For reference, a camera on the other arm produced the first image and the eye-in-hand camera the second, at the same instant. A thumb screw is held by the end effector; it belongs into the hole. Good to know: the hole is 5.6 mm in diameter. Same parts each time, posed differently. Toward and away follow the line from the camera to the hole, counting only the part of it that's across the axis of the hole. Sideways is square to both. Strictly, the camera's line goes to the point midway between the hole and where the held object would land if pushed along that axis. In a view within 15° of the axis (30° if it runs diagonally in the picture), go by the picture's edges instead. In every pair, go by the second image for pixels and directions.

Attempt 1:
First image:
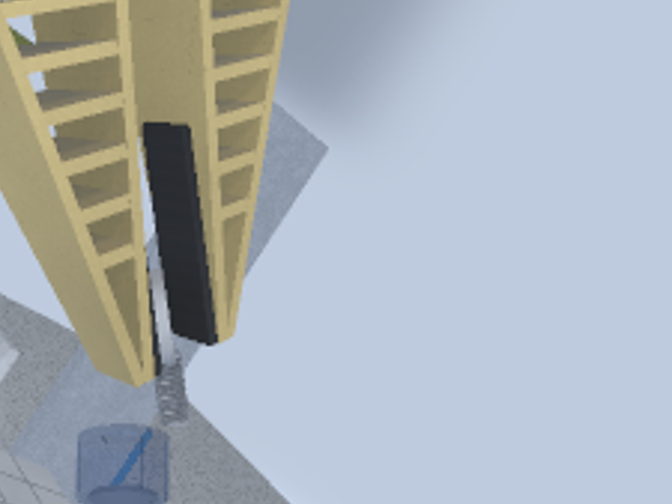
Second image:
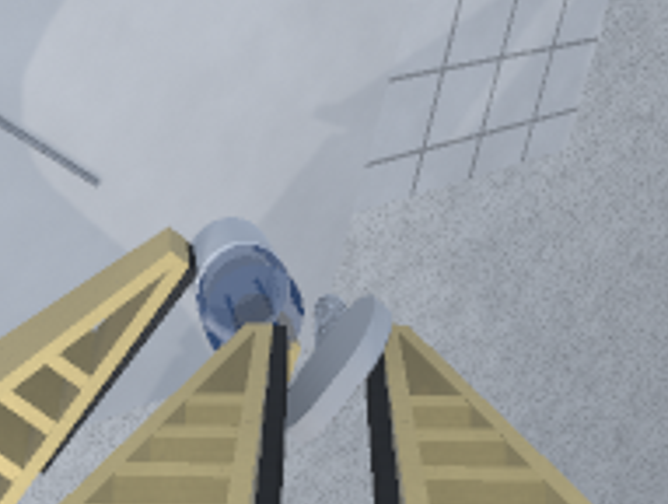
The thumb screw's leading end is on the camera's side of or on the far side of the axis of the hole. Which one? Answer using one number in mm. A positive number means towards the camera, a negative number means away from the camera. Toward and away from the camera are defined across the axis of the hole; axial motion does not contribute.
-5
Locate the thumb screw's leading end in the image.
(330, 311)
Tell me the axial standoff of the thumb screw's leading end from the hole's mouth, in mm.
1

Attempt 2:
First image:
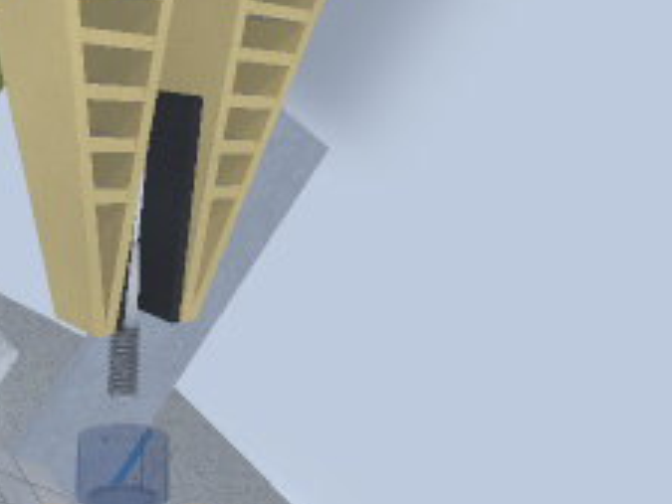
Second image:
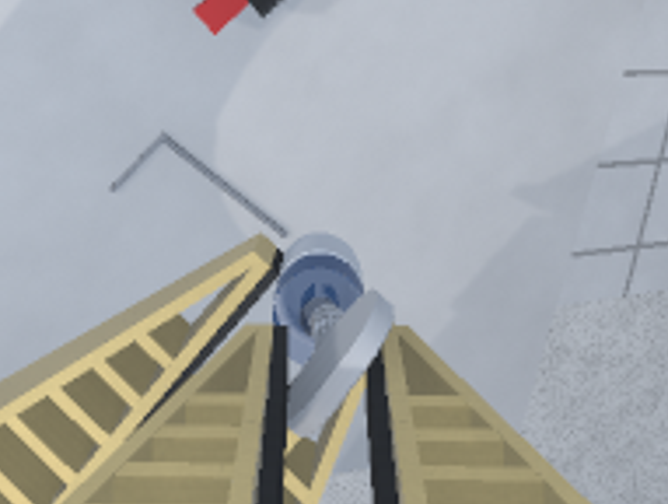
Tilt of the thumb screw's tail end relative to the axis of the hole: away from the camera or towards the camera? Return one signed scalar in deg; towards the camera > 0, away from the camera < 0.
+1
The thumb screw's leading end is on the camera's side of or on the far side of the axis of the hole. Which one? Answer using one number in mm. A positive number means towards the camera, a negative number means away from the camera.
+1
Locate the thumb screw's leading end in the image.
(327, 321)
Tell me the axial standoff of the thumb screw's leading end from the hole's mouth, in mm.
6
